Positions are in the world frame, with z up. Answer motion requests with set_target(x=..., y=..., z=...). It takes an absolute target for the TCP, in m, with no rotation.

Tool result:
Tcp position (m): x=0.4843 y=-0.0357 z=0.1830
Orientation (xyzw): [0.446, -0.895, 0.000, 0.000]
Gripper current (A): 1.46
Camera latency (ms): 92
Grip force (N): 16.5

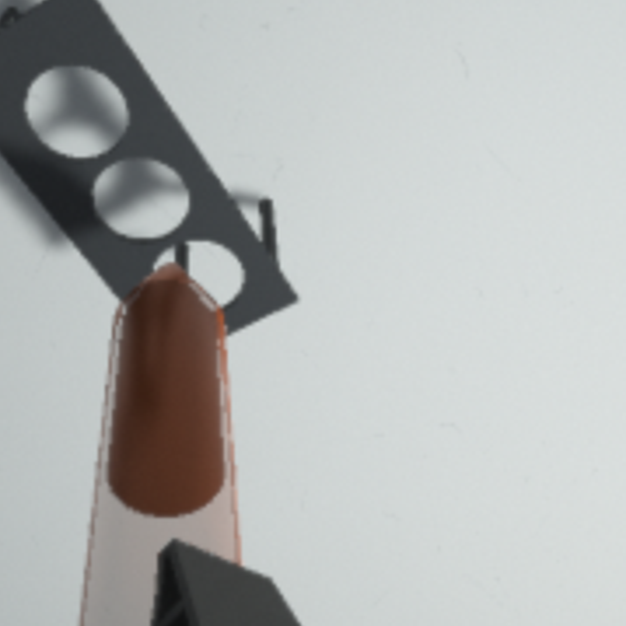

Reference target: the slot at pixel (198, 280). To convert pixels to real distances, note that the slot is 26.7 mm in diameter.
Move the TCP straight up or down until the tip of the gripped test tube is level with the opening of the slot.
set_target(x=0.4843, y=-0.0357, z=0.1602)

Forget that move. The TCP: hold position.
set_target(x=0.4843, y=-0.0357, z=0.1830)
